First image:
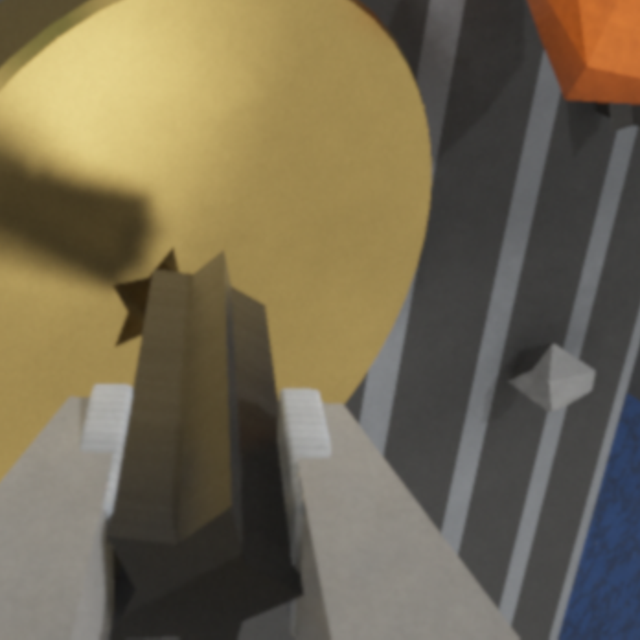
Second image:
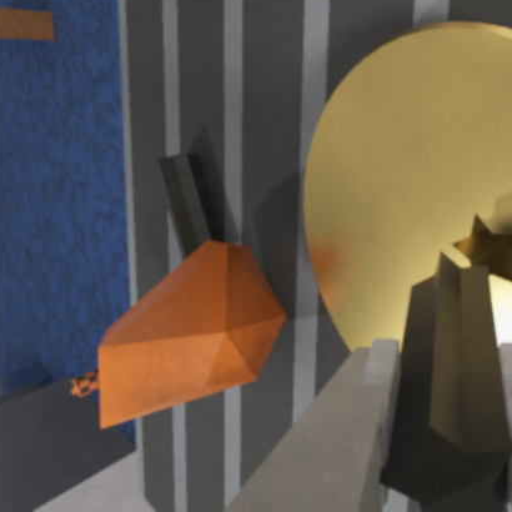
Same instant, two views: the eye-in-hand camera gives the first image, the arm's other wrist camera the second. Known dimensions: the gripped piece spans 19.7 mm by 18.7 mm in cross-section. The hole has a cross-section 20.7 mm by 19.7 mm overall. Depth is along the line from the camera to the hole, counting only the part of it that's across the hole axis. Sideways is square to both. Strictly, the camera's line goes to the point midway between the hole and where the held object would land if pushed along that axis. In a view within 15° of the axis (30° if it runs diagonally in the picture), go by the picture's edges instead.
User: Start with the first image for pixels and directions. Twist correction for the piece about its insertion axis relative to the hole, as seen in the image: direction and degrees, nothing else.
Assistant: counterclockwise 2°
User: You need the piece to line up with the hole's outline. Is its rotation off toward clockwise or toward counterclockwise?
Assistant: It's off toward clockwise.
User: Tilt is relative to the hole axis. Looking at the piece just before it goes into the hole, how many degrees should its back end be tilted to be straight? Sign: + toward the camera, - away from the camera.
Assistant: -25°
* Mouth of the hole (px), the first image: (157, 301)
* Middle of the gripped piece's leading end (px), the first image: (203, 303)
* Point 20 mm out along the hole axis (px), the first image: (218, 364)
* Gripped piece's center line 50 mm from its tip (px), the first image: (196, 559)
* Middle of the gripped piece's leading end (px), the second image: (453, 287)
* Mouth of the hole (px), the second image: (485, 252)
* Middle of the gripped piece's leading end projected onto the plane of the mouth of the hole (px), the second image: (477, 271)
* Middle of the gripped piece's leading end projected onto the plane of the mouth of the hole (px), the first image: (168, 270)
